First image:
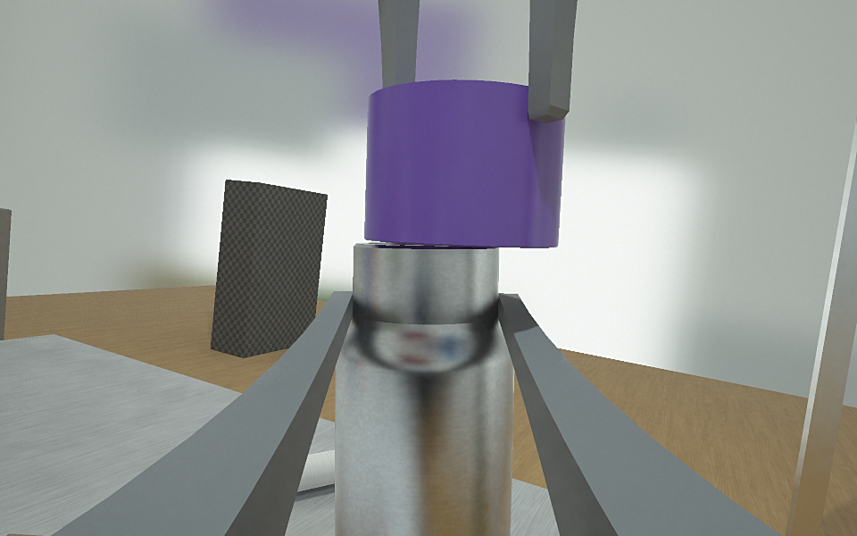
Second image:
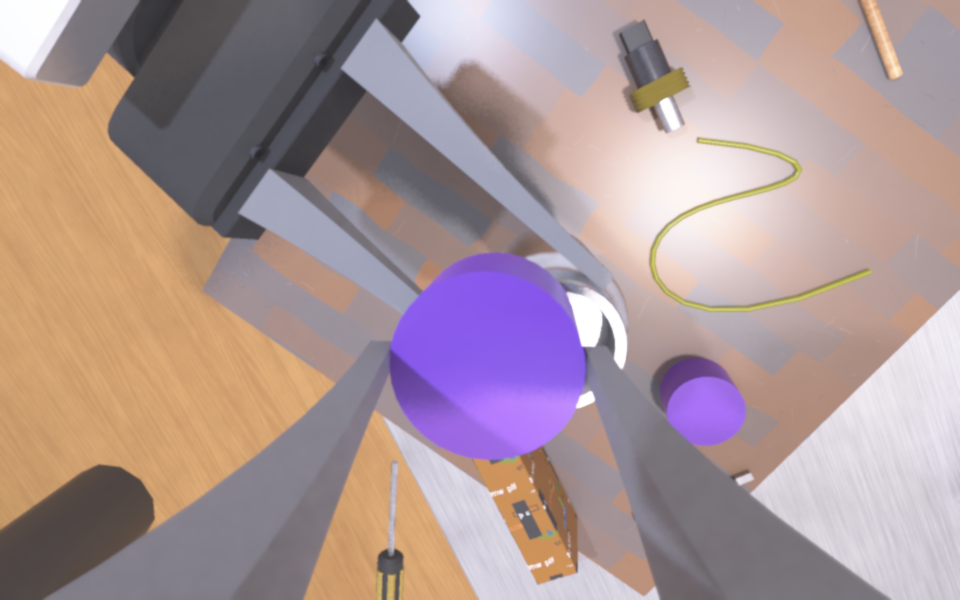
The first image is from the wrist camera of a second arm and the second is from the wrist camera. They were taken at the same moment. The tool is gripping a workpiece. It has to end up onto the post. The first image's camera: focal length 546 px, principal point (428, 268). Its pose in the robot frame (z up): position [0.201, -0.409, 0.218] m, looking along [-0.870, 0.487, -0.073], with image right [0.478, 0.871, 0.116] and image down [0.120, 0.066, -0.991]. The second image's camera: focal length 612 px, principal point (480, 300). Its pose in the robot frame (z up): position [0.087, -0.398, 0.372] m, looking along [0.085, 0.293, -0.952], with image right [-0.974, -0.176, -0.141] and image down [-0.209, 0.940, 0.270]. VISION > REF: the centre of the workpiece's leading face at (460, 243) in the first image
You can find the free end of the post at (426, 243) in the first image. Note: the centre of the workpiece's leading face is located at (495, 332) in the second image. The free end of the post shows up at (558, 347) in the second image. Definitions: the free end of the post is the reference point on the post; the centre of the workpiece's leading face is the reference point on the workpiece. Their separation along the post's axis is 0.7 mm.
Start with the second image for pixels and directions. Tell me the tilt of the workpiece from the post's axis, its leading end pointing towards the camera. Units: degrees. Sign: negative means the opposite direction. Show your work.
If it were straight, the workpiece would be seen about 15° from end-on
It's seen about 16° from end-on
Its rear end leans 16 - 15 = 1° farther from the camera, so its leading end points closer to the camera
Answer: 1

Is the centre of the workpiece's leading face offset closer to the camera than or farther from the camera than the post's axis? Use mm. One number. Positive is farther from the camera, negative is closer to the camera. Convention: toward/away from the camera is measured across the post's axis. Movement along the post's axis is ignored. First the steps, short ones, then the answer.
The second image: leading end at (495, 332), post at (558, 347)
The first image: leading end at (460, 243), post at (426, 243)
Let g be the gap along the axis, d the offset away from the second image's camera, and s the offset to the right in the second image
s ≈ -17.1 mm
In the second image it looks -7.1 mm out along the axis: 0.28 g + 0.94 d + 0.18 s = -7.1
In the first image it looks 0.3 mm out along the axis: 1.0 g + 0.02 d + 0.02 s = 0.3
Solving: g = 0.7 mm, d = -4.5 mm
Answer: -4.5
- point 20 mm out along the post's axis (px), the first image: (427, 165)
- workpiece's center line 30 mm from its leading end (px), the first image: (465, 109)
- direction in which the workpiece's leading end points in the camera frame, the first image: [-0.04, 1.00, 0.08]
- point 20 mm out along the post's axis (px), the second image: (563, 370)
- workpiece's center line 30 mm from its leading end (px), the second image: (486, 367)
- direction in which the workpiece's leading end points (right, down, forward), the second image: [0.09, -0.21, 0.97]
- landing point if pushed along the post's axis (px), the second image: (495, 331)
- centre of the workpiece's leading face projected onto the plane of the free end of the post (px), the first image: (460, 245)
